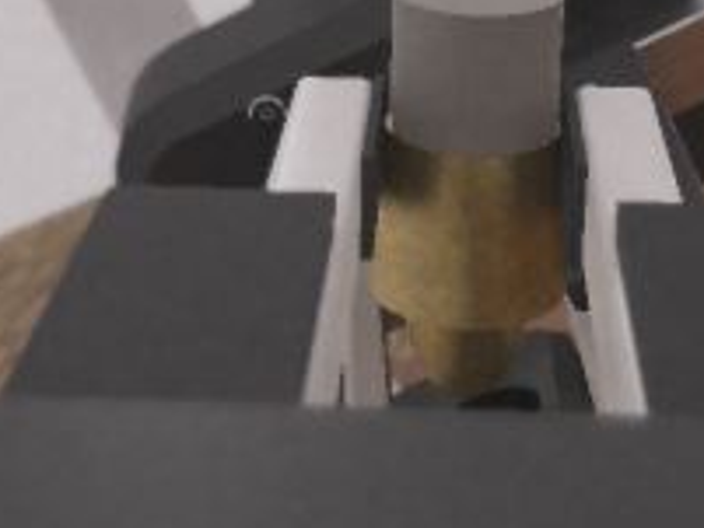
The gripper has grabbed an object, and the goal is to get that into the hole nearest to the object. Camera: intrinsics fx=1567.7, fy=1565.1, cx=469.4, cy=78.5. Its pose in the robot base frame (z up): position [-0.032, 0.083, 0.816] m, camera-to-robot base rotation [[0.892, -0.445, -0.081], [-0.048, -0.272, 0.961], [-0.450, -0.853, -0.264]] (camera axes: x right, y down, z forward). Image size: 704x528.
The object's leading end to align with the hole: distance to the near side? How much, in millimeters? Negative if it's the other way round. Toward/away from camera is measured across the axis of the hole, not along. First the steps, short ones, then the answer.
Leading end at (464, 378), hole at (479, 427)
Gap along the axis ≈ 4.4 mm
Pushed straight in, it lands at (483, 411)
Its miss has a component of 11.8 px to the far side
Scale that way ≈ 4.63 px/mm
Offset = 11.8 / 4.63 = 2.5 mm
Answer: 2.5
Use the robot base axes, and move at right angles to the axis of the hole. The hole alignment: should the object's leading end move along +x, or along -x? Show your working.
Move right ≈ -1.1 mm, along [0.98, 0.19, 0.01]
Move to the far side ≈ -2.5 mm, along [-0.19, 0.98, 0.03]
x: -1.1 × 0.98 + -2.5 × -0.19 = -0.6 mm
Answer: -x
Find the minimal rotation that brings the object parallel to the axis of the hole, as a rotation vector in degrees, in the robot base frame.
[-3, -28, -1]
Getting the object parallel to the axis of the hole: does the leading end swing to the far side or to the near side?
Near side
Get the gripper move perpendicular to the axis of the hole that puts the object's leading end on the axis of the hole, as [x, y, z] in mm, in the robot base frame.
[-0.6, -2.7, -0.1]
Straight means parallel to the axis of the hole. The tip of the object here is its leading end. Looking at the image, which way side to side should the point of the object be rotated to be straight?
Right
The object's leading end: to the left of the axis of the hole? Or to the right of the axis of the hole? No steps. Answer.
Right
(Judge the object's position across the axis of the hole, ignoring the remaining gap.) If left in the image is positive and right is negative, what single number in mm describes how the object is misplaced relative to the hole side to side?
-1.1 mm
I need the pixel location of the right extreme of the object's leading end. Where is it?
(496, 374)
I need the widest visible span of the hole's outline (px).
132
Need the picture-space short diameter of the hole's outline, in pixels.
63
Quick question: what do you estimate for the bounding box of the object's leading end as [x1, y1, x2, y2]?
[430, 361, 498, 396]
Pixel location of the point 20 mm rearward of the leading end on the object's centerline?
(470, 203)
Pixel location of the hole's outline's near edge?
(496, 456)
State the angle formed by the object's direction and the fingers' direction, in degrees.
90
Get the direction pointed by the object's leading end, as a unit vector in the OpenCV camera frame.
[-0.03, 0.94, 0.35]
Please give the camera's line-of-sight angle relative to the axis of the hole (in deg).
62
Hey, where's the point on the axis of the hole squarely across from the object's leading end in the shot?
(460, 394)
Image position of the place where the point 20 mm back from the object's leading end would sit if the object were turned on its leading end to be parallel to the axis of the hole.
(373, 221)
